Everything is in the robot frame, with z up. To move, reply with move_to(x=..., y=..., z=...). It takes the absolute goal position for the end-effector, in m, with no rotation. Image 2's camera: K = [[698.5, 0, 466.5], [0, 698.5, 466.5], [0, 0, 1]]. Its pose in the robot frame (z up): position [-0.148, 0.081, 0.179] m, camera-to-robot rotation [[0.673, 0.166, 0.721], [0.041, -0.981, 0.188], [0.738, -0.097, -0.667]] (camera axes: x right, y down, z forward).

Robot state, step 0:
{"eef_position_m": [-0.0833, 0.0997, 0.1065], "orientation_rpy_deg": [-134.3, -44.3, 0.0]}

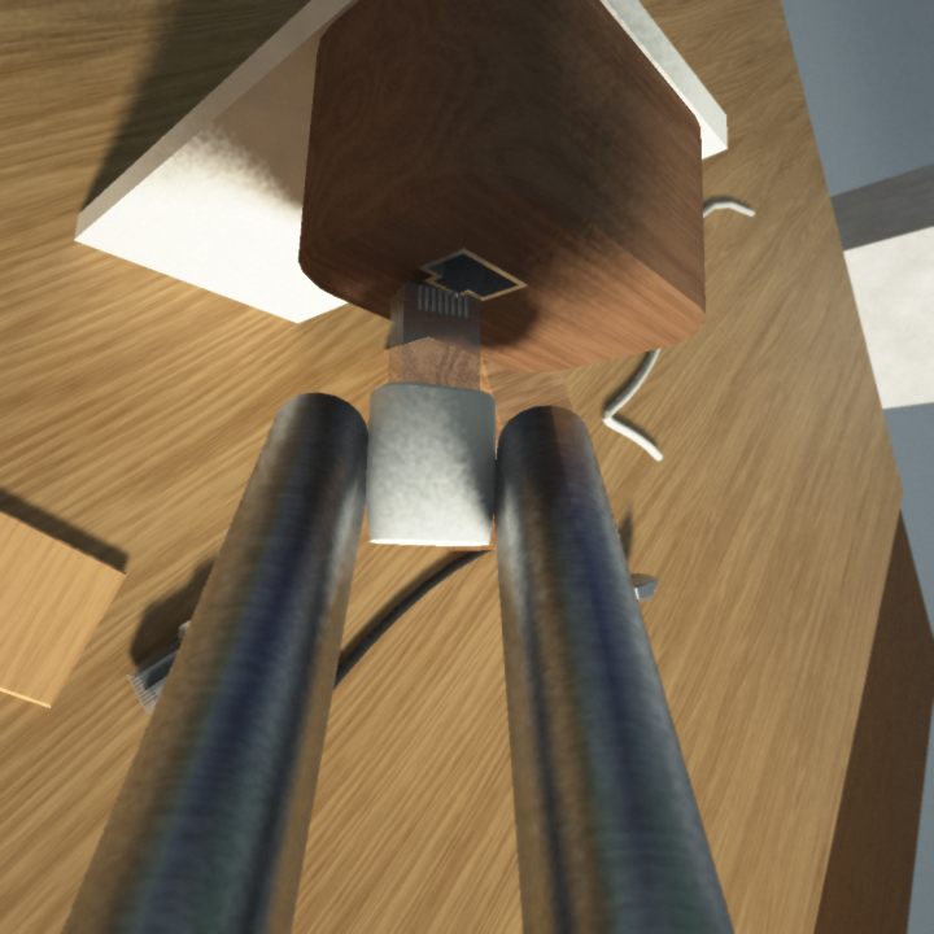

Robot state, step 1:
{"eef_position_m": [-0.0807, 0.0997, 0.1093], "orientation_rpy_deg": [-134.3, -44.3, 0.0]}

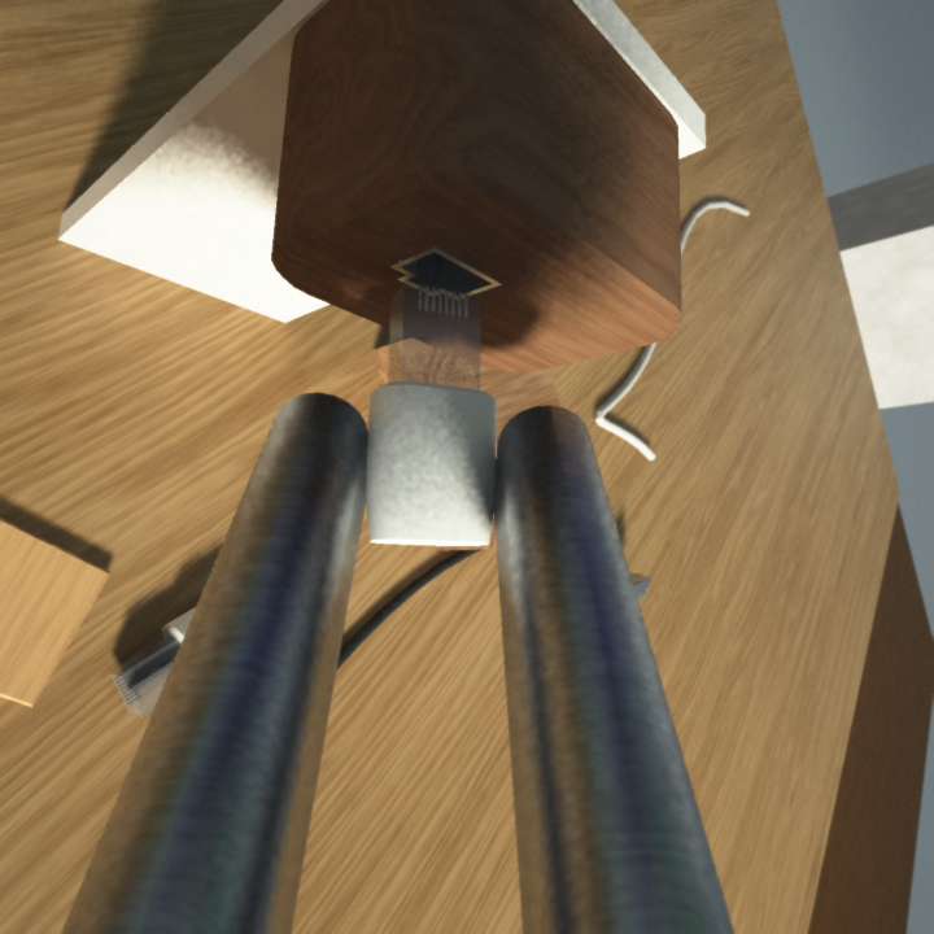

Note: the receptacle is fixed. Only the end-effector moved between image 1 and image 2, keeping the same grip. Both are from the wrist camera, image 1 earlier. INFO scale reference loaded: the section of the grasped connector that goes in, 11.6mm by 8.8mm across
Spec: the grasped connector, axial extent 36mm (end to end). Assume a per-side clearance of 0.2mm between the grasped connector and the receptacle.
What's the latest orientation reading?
[-134.3, -44.3, 0.0]
